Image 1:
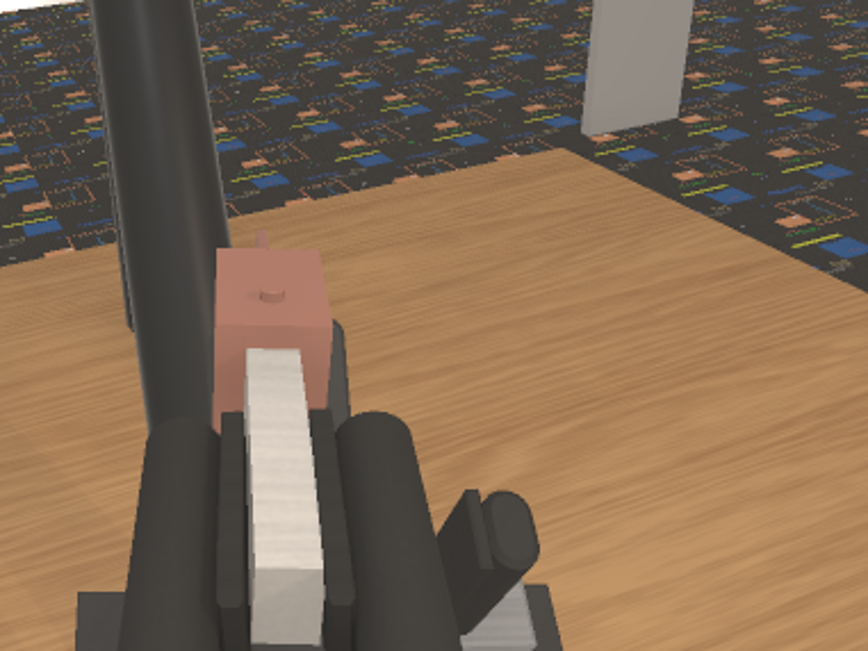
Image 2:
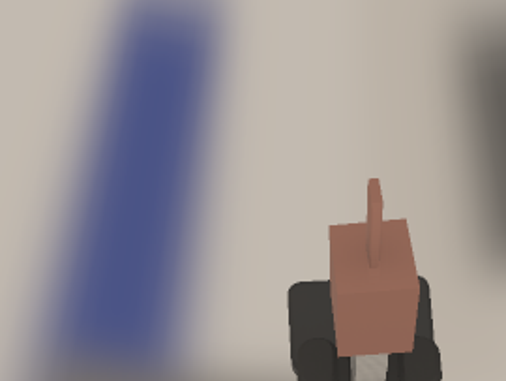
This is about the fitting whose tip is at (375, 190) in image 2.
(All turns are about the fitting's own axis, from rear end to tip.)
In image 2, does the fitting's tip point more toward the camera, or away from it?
Toward
